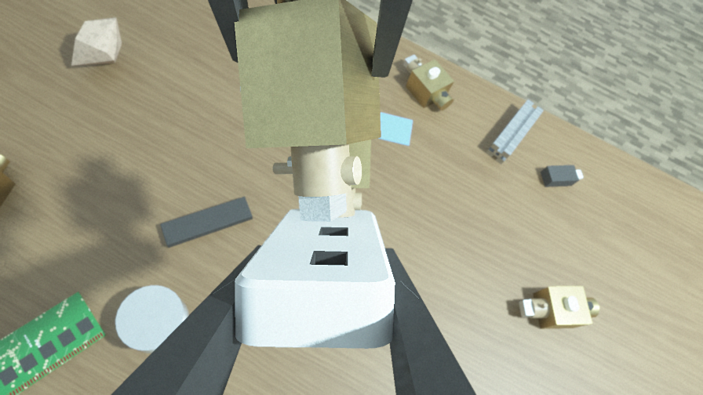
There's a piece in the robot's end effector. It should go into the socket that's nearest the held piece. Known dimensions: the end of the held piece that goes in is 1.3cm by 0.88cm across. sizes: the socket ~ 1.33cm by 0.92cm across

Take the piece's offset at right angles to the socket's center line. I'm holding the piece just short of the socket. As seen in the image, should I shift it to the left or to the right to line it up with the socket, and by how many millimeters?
To the right, 1.7 mm
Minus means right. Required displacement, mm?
-1.7 mm
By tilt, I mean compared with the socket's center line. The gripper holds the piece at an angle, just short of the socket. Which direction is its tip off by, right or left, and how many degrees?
Right, 5 degrees
